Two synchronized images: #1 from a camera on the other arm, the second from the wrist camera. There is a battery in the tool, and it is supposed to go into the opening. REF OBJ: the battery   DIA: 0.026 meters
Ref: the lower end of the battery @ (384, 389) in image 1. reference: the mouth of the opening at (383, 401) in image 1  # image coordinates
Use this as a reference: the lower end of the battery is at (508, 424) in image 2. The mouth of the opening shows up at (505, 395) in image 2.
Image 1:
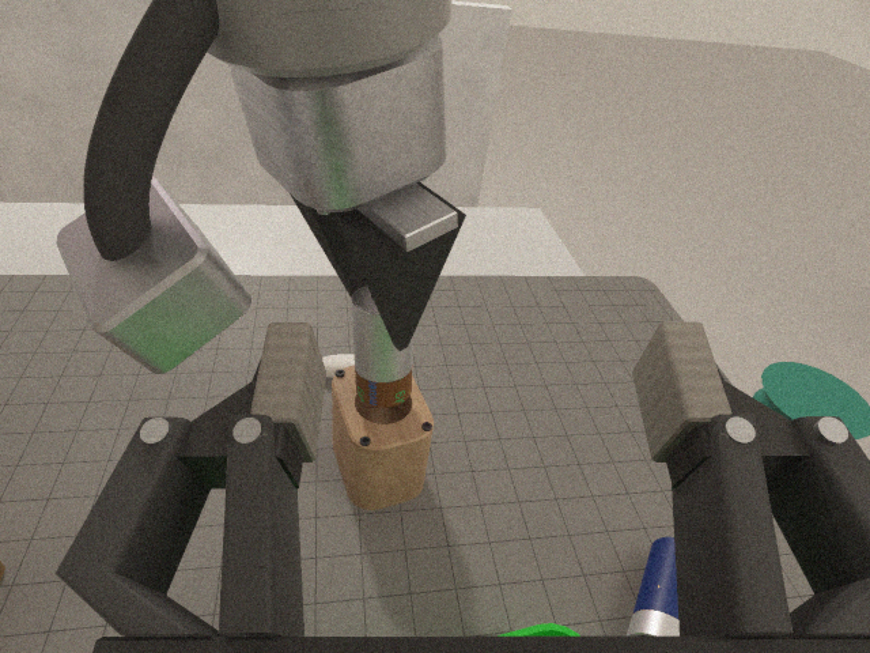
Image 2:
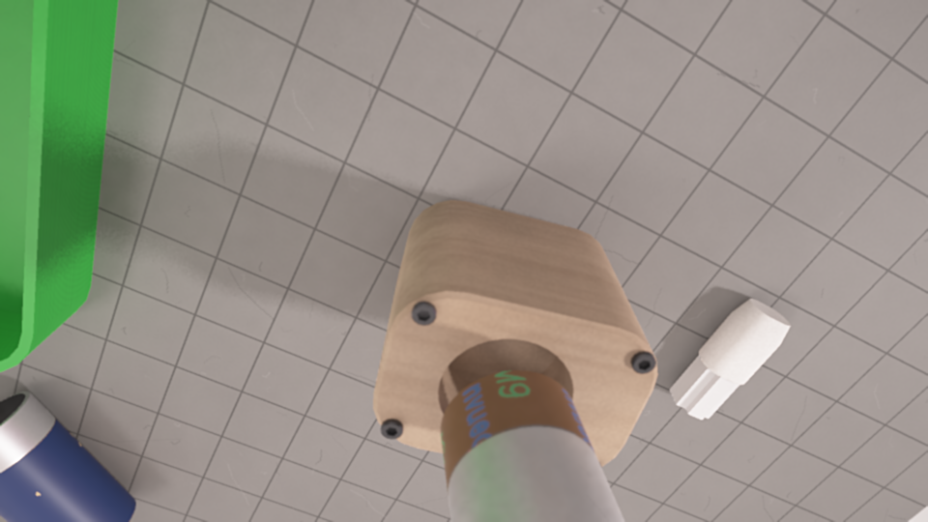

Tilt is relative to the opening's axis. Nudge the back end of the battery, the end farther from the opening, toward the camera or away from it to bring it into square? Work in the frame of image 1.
Toward the camera
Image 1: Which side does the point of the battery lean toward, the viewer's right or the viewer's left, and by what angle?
The viewer's right, 4°
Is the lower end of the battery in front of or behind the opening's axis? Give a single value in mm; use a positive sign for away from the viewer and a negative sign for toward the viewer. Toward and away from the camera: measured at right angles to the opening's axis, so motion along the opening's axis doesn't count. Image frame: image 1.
-0.3
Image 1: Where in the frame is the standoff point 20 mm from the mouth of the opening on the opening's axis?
(385, 371)
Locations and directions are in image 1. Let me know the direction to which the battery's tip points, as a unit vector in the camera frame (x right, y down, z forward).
[-0.04, 0.83, 0.55]
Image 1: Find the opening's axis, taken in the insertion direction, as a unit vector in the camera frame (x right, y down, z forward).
[-0.11, 0.77, 0.63]
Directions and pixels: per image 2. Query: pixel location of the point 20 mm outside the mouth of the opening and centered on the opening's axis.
(512, 470)
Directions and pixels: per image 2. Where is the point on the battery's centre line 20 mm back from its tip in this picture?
(531, 511)
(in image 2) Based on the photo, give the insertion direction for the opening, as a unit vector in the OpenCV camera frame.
[0.00, -0.45, 0.89]
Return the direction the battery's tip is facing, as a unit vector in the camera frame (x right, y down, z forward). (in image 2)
[-0.12, -0.45, 0.88]
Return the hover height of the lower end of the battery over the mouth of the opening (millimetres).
8.9 mm
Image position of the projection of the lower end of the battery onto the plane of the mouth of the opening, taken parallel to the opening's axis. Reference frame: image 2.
(505, 393)
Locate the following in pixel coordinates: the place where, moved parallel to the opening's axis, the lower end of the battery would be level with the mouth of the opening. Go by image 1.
(383, 402)
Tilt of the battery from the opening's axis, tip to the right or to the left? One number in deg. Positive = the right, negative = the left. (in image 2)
-7
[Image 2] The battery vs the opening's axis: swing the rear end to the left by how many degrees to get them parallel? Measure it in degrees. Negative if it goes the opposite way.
7
